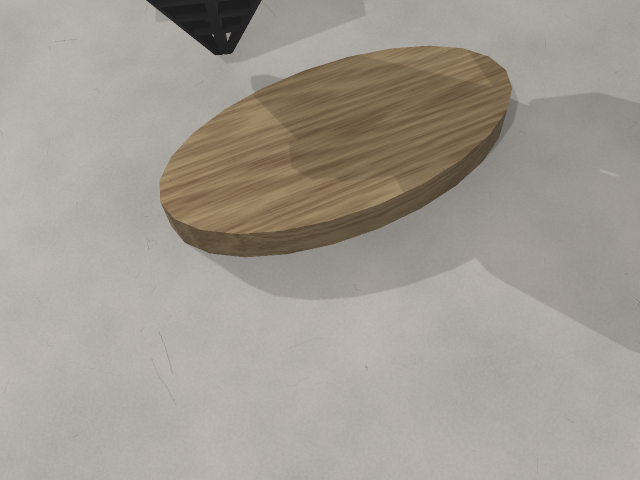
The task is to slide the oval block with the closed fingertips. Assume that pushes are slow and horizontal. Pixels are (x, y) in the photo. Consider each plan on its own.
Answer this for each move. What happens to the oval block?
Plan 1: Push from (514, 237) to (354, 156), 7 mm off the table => It slides along with almost no turn.
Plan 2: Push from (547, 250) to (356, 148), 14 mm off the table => It slides along with almost no turn.
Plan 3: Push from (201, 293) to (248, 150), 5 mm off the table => It slides, and turns clockwise by about 25° (seen from above).
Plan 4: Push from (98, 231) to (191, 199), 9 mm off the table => It slides along with almost no turn.
